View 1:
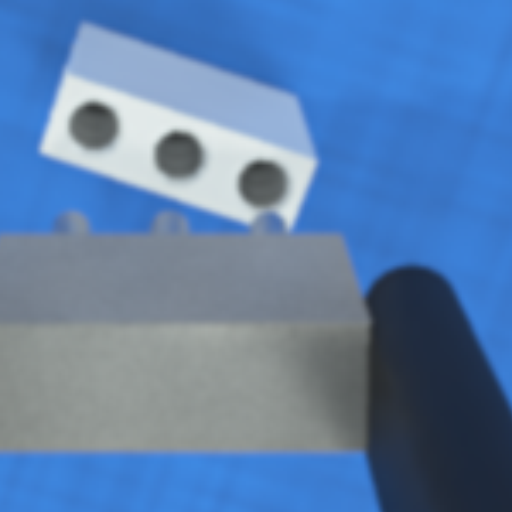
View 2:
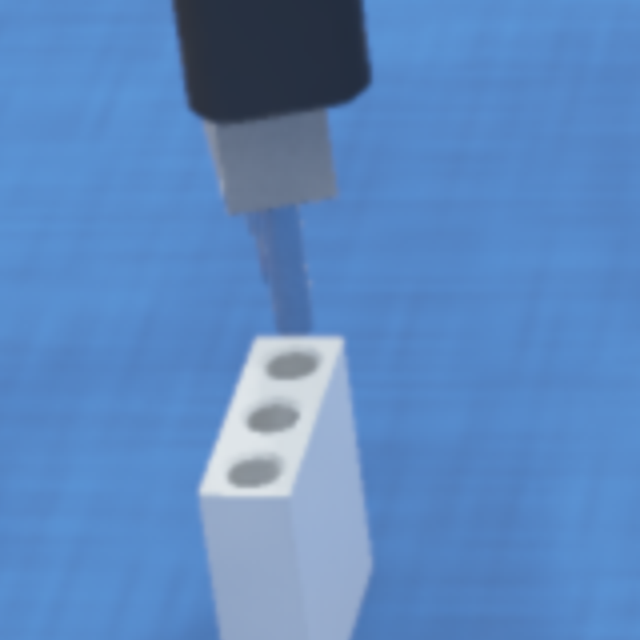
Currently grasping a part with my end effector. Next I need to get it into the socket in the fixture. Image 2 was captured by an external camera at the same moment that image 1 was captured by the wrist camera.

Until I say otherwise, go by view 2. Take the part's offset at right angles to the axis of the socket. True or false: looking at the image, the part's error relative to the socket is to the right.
True
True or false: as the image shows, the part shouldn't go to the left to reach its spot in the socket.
False
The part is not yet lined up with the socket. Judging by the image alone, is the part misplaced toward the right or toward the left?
Toward the right
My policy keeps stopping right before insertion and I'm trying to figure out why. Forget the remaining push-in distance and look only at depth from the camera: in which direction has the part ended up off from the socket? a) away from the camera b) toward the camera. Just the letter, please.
b
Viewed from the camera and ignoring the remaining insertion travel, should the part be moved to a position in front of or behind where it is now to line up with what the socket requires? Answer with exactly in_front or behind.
behind
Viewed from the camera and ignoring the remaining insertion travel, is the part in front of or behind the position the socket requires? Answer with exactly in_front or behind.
in_front
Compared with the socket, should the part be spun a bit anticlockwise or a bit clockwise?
clockwise
